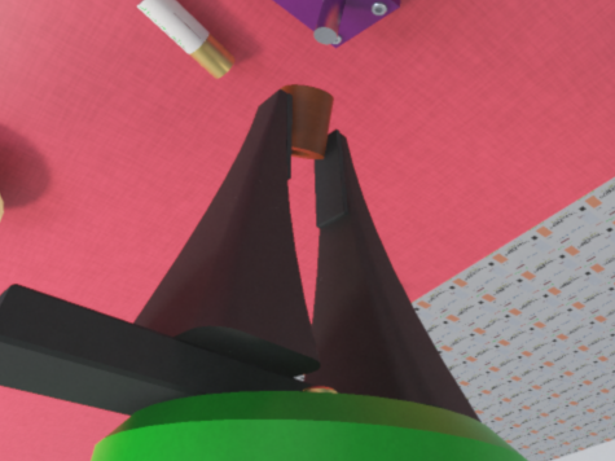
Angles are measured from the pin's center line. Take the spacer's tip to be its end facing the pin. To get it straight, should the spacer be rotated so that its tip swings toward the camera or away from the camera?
Away from the camera
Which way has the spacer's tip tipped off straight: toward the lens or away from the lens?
Toward the lens, by 18°.
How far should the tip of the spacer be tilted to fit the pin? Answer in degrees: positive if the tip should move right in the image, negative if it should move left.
+4°
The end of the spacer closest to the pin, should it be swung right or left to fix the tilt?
It should be swung right.
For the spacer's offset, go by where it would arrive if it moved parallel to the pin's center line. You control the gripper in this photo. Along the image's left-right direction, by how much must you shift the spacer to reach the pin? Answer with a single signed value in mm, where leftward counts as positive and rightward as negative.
-1 mm
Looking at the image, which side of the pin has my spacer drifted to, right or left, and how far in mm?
Left, 1 mm
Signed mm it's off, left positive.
1 mm
